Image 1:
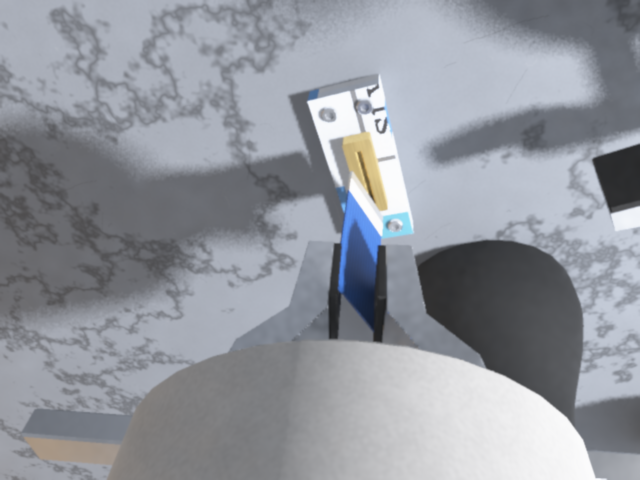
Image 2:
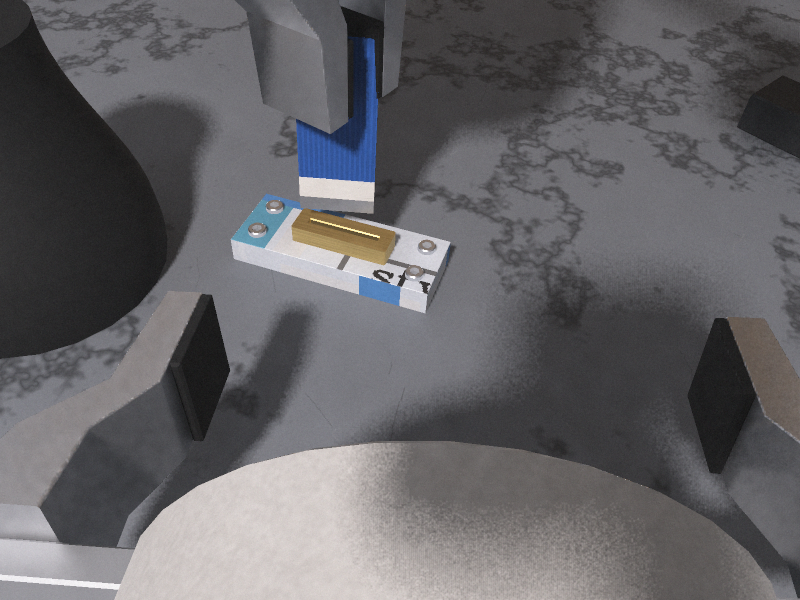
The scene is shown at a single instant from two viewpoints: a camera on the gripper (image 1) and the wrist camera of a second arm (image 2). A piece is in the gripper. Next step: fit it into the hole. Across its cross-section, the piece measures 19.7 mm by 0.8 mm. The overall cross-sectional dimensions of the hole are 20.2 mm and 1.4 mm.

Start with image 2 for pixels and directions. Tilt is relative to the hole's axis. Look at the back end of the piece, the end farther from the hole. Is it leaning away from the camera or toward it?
Away

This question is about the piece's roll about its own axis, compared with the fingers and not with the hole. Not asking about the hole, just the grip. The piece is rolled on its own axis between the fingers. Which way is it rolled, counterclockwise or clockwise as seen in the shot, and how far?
Counterclockwise, 31.6°

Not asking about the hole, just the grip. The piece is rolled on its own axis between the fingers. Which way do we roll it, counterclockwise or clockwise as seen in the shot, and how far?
Clockwise, 31.6°

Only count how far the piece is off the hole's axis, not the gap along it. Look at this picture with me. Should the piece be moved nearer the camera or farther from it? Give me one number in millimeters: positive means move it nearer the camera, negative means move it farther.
+0.7 mm

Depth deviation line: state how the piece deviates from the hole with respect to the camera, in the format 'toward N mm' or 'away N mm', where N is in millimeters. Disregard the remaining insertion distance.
away 0.7 mm

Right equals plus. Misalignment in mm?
-1.6 mm

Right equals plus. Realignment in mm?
1.6 mm

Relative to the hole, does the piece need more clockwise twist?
Yes.

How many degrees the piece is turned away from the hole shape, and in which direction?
15.9° counterclockwise
